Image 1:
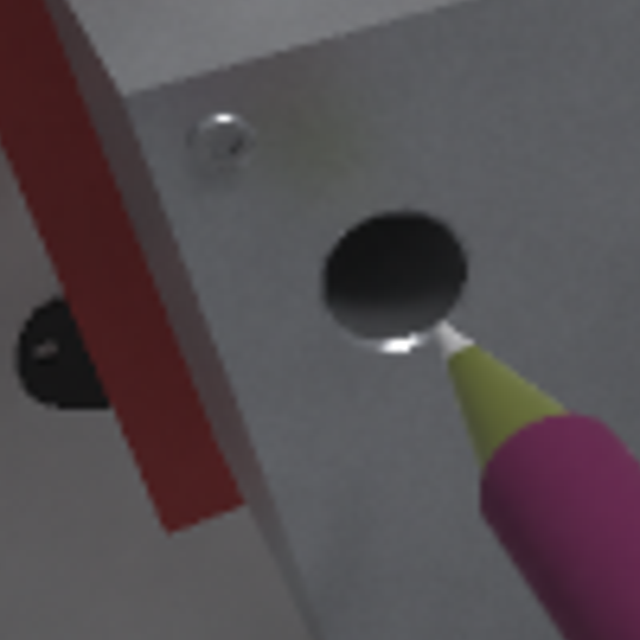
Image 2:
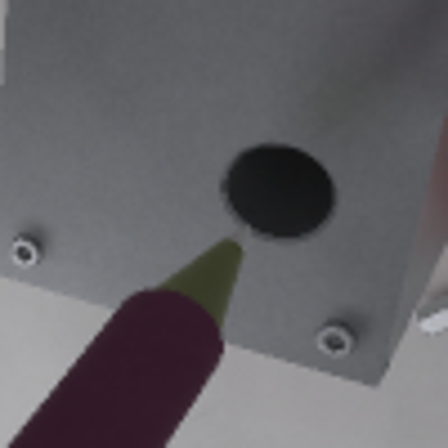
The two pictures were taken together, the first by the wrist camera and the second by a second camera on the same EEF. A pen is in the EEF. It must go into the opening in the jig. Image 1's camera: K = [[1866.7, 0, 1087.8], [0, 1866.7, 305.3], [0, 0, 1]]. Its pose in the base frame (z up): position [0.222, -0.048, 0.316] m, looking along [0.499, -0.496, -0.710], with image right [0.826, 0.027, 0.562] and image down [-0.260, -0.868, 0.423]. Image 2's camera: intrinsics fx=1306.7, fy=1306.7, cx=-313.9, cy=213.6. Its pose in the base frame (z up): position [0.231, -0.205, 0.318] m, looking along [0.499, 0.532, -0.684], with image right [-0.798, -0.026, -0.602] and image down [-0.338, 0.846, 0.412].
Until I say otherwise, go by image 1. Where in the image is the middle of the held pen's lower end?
(442, 329)
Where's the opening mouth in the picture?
(398, 280)
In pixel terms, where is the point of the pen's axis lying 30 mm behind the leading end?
(577, 512)
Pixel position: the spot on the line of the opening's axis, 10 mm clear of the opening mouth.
(434, 332)
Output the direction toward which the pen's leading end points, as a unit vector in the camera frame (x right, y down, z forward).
[-0.56, -0.42, 0.71]
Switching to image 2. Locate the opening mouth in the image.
(277, 193)
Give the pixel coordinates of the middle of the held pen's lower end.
(246, 228)
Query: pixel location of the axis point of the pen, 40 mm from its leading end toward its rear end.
(112, 412)
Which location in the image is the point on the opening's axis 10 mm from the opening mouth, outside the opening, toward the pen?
(251, 229)
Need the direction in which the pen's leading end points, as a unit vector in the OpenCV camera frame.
[0.60, -0.42, 0.68]
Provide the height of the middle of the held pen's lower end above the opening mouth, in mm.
10.1 mm
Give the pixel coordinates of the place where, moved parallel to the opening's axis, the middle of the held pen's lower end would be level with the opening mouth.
(272, 192)
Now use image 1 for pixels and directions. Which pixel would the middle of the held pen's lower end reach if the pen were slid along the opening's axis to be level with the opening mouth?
(404, 278)
